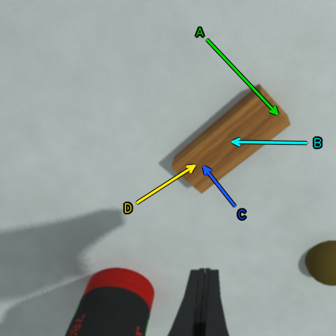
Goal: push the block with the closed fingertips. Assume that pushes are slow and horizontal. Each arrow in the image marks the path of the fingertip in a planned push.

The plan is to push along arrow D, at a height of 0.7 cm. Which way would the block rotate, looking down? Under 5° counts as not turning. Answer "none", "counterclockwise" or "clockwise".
none
